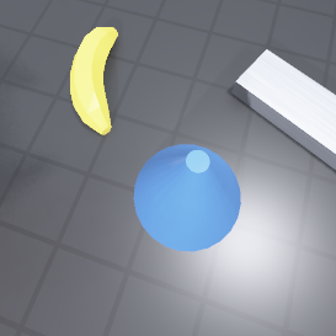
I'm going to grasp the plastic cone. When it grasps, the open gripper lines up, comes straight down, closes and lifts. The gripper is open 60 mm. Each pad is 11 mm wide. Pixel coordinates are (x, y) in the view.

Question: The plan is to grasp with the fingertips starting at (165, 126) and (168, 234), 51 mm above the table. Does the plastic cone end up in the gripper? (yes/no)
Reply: no
